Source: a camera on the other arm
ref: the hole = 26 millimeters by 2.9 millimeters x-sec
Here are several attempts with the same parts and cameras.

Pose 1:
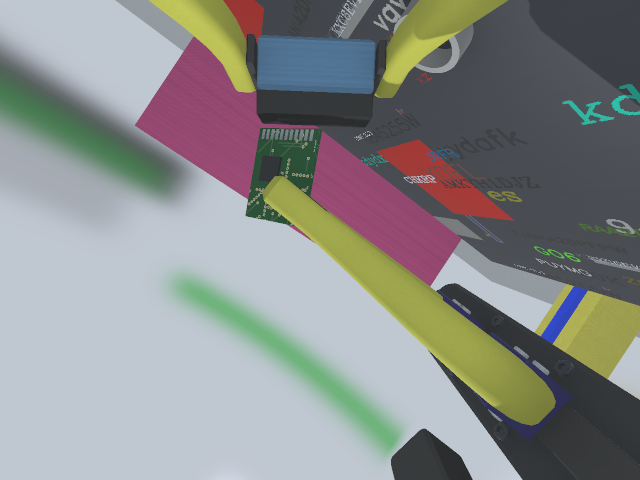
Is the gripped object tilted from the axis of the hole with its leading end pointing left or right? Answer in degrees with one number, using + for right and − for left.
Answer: 8
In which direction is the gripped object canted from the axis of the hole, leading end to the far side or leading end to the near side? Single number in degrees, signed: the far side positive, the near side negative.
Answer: 3
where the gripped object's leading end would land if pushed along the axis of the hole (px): [289, 119]

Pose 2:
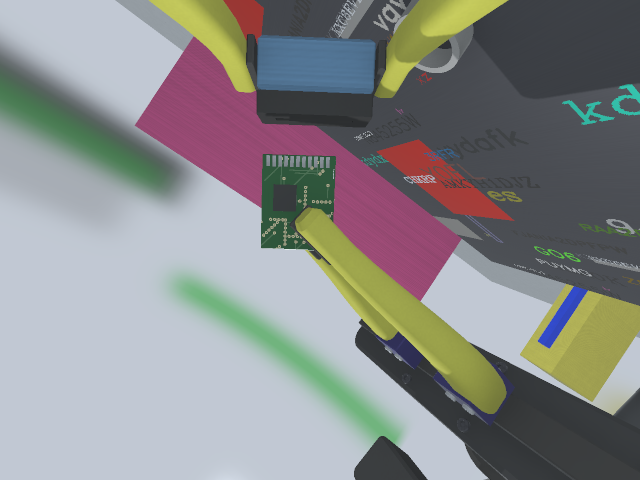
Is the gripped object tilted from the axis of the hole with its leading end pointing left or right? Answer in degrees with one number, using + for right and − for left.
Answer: 0
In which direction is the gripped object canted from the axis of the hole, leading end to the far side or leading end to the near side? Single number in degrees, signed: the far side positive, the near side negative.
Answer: 0
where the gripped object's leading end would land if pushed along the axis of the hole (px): [300, 118]

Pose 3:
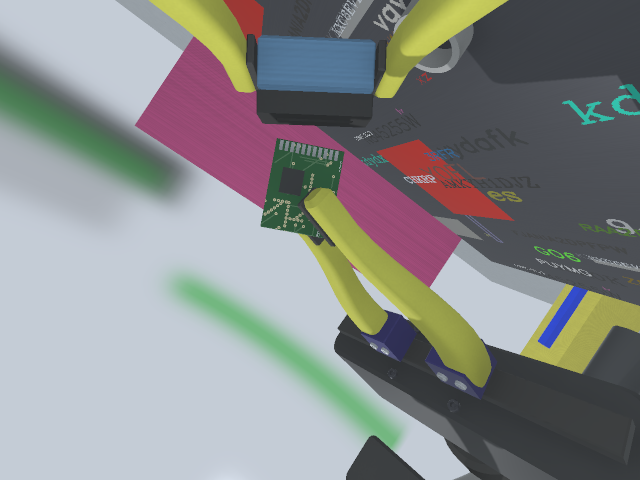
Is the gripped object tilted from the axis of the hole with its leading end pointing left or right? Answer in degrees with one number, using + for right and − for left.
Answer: 8
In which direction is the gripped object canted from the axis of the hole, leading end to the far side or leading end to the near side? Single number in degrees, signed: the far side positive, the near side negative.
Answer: 8
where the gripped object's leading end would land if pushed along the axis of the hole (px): [311, 124]

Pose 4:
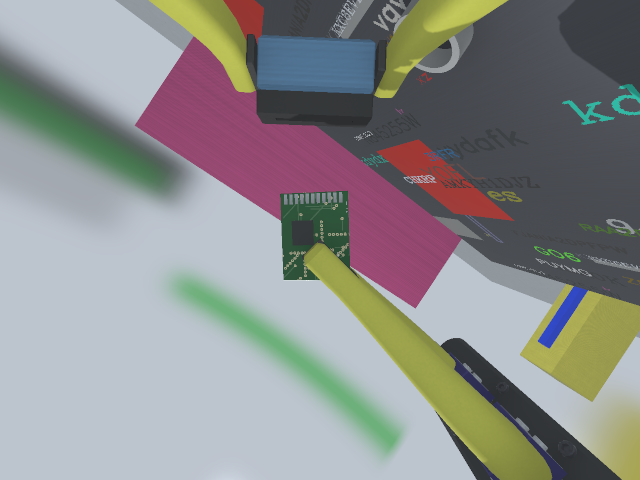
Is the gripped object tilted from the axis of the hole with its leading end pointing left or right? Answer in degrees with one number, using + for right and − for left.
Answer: -4
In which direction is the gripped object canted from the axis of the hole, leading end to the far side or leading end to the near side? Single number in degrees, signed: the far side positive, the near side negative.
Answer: 3
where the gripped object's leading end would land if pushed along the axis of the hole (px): [316, 124]

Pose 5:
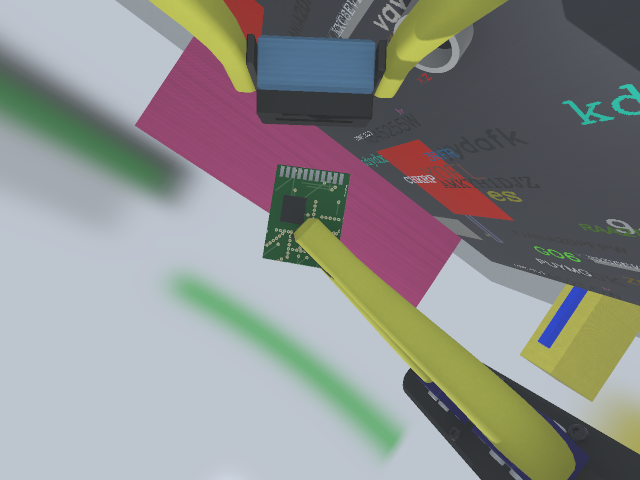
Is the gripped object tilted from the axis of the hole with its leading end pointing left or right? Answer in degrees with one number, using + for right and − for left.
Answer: 7
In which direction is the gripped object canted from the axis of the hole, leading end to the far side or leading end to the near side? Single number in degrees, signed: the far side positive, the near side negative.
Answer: 5
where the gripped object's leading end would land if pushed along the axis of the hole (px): [315, 117]

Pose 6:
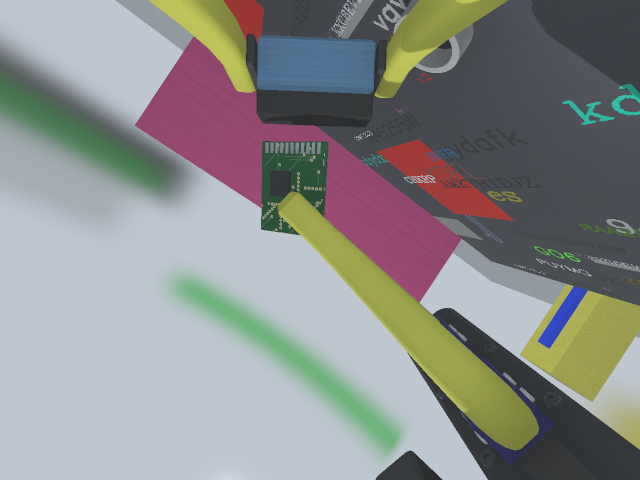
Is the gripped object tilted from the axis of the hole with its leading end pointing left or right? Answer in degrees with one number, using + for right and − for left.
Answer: 0
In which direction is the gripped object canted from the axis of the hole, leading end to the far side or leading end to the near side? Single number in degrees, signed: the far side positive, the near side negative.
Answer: -5
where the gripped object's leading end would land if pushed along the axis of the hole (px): [294, 119]
